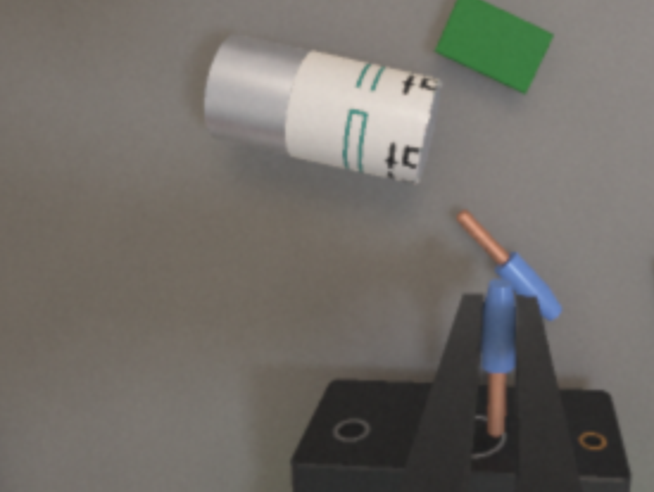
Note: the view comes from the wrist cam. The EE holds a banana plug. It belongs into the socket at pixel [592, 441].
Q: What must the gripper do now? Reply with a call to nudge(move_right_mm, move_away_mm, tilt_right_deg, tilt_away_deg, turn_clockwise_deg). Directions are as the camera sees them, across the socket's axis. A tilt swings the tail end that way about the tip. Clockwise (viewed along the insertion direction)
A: nudge(23.2, 4.6, 0, 0, 0)
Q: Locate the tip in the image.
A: (495, 432)
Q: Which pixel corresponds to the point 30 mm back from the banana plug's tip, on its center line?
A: (499, 317)
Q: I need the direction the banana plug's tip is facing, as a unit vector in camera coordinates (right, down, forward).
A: [-0.02, 0.97, 0.25]
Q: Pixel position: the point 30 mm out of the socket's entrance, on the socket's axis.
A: (600, 327)
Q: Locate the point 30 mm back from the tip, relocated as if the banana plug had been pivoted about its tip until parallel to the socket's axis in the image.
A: (499, 317)
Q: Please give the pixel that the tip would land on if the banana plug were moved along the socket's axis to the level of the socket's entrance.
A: (495, 443)
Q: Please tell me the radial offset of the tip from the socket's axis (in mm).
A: 24 mm
